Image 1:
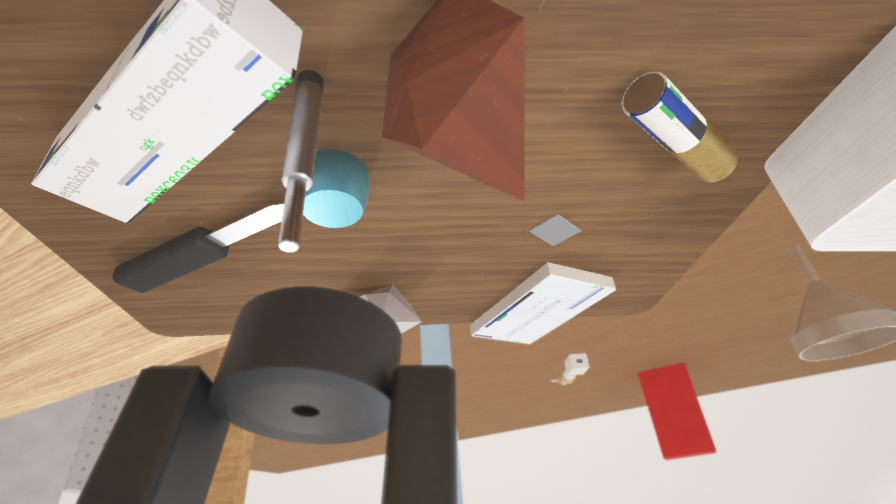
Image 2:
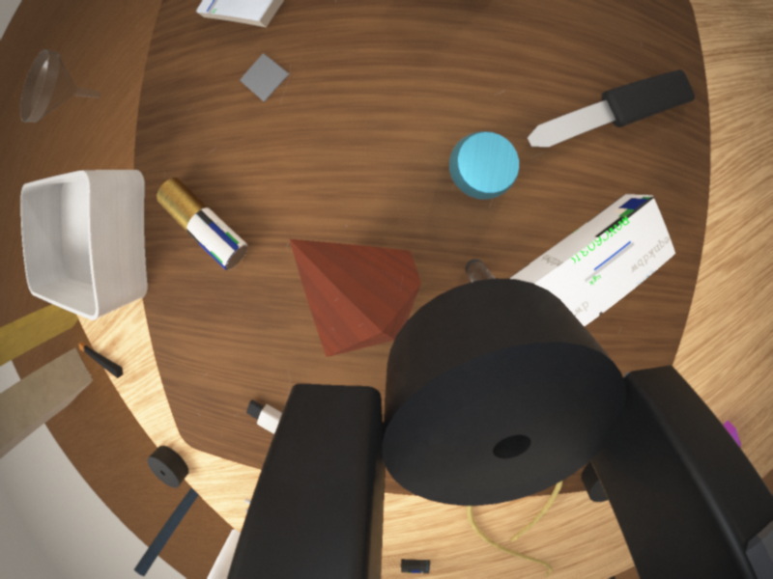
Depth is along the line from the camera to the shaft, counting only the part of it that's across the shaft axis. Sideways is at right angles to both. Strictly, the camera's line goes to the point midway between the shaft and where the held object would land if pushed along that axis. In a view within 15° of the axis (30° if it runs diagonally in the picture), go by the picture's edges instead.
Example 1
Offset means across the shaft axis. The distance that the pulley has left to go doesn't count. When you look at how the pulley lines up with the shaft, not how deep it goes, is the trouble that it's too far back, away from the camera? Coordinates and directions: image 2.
No

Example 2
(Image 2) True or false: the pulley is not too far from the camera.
True

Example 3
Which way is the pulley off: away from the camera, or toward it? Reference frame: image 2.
toward

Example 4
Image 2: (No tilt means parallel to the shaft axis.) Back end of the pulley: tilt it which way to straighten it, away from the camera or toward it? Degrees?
Toward the camera, 10°

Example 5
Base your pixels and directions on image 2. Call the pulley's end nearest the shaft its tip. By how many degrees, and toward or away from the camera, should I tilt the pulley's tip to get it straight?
10 degrees, away from the camera.

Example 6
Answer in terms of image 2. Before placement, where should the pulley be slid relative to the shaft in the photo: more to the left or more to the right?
It should be slid more to the right.

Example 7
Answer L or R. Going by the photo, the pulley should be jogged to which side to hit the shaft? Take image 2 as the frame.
R
